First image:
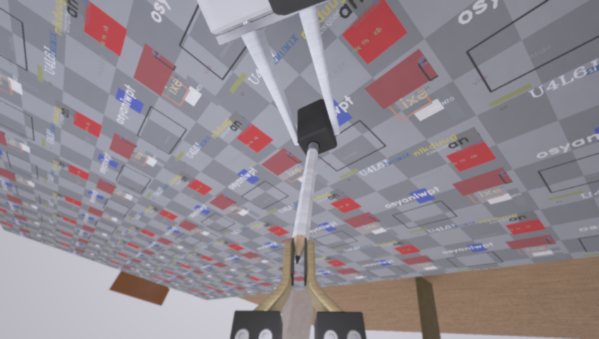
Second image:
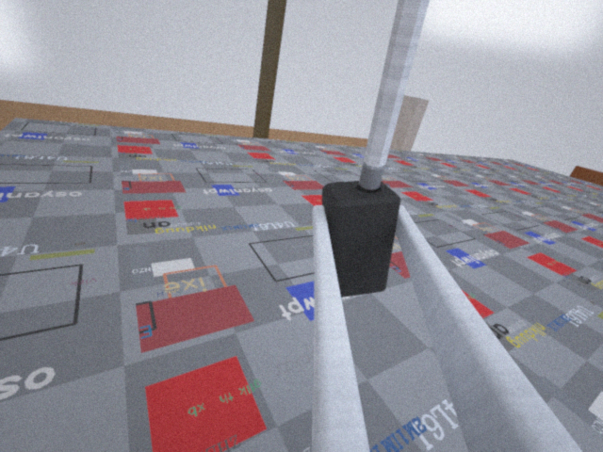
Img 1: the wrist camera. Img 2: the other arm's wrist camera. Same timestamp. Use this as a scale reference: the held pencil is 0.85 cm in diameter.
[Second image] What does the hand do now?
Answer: Tilt the held pencil's tail end 7 degrees left and 8 degrees to the far side, pivoting on its leading end. Move the held pencil 1 mm to the far side. Then guide it straight in.
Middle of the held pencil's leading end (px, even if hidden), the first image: [313, 146]
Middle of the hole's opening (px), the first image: [313, 146]
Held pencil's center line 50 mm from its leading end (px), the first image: [308, 184]
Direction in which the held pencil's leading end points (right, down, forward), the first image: [0.12, -0.58, 0.81]
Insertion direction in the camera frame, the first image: [-0.01, -0.69, 0.72]
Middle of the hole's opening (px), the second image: [368, 188]
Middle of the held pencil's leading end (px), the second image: [368, 186]
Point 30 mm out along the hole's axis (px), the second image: [376, 112]
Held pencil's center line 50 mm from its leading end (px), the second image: [402, 44]
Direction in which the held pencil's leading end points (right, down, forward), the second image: [-0.06, 0.78, 0.63]
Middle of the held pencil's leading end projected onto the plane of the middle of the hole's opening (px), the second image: [368, 189]
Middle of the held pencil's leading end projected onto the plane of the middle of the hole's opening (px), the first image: [313, 144]
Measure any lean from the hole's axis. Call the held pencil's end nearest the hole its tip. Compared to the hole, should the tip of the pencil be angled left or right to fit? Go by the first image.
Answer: Left.
